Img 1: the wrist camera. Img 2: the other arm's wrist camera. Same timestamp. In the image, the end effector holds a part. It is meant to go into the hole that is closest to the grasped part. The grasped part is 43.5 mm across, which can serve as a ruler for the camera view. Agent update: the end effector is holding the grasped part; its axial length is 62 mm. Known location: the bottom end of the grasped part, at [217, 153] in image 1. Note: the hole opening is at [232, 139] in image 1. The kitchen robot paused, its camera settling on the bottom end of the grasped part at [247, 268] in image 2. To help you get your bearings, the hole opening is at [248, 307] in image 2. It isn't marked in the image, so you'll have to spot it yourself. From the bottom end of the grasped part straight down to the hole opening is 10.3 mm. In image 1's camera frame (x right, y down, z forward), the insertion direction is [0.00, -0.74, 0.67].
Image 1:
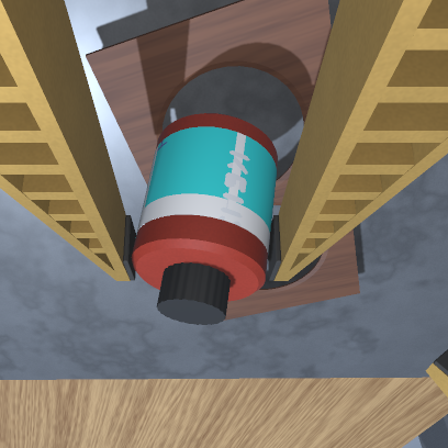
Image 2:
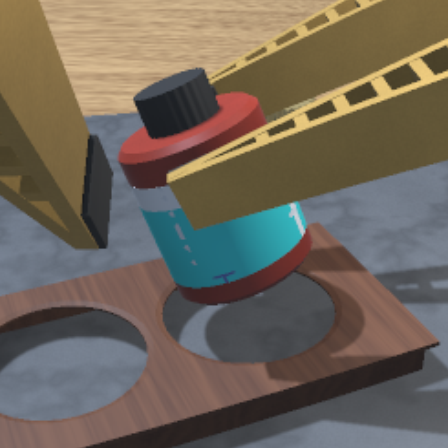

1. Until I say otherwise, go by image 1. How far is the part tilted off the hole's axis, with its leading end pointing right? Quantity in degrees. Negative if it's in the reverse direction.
10

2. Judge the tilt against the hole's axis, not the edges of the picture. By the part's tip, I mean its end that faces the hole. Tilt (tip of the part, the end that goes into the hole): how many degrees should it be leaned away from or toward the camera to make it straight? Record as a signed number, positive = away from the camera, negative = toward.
19°

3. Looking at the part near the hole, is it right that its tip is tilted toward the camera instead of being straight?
Yes
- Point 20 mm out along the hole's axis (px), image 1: [235, 169]
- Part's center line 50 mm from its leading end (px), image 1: [196, 279]
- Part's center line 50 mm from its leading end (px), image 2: [183, 120]
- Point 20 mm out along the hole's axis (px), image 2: [247, 251]
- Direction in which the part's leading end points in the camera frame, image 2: [0.35, 0.84, 0.42]
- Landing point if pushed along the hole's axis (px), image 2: [247, 296]
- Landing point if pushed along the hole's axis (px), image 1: [216, 138]
